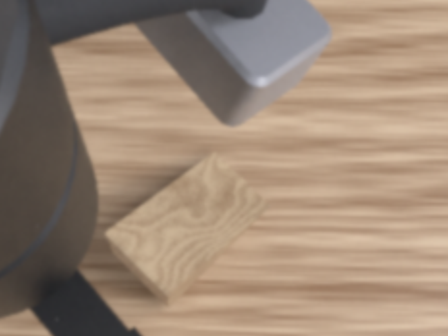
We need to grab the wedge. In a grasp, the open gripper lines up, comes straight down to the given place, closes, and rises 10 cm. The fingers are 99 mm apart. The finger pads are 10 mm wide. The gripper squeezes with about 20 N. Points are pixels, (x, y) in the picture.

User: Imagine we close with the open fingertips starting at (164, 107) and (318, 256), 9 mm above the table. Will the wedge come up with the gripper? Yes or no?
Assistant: No
